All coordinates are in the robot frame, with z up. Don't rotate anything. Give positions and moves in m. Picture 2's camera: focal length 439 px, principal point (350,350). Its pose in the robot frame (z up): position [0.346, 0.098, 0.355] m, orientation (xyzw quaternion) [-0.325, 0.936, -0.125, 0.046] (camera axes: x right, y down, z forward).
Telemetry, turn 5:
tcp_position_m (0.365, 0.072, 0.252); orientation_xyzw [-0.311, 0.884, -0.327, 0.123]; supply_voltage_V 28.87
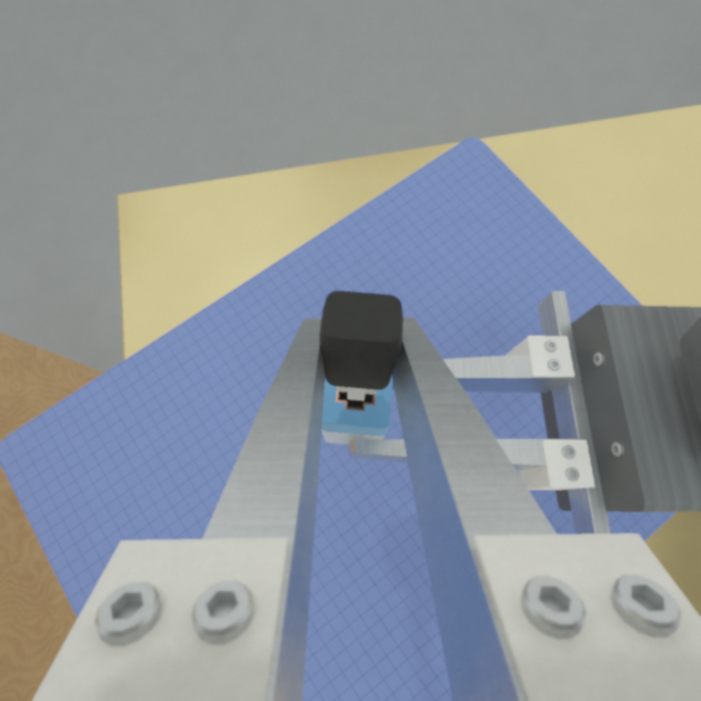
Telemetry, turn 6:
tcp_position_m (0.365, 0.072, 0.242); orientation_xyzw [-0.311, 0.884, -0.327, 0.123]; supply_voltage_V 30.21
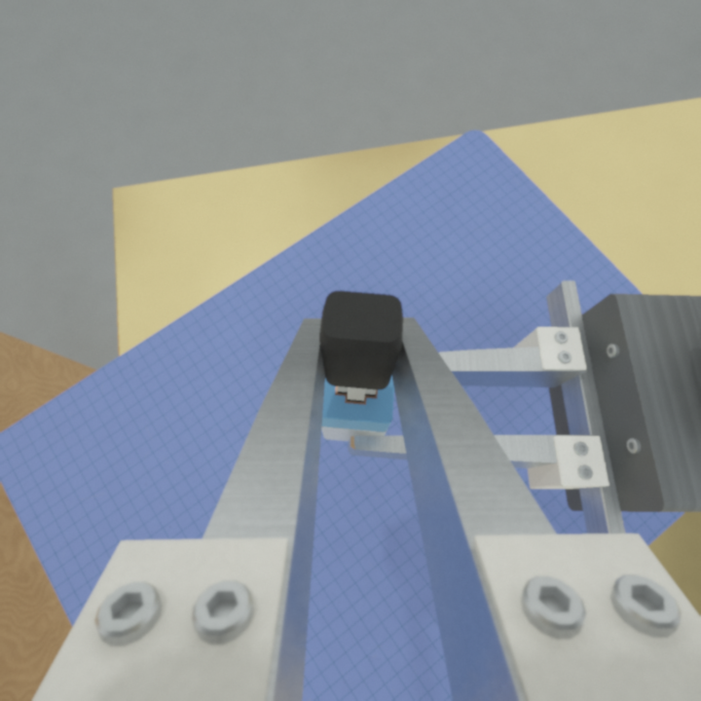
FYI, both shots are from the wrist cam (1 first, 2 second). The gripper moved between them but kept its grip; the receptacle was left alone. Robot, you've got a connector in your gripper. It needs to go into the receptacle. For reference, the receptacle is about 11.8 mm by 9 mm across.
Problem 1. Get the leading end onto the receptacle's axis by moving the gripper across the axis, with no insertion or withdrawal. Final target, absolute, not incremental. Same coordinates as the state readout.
(0.365, 0.072, 0.242)
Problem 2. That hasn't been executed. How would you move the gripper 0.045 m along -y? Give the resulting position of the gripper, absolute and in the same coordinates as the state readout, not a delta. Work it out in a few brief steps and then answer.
Now at (0.365, 0.072, 0.242)
Move by (0.000, -0.045, 0.000)
x: 0.365 + 0.000 = 0.365
y: 0.072 - 0.045 = 0.027
z: 0.242 + 0.000 = 0.242
=> (0.365, 0.027, 0.242)
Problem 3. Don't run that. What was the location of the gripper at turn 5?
(0.365, 0.072, 0.252)
